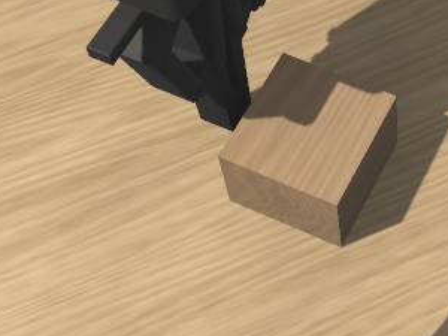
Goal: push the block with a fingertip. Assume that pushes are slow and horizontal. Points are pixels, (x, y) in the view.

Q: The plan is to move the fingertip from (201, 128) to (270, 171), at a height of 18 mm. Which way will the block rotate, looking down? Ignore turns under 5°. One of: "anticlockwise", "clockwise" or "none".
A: anticlockwise
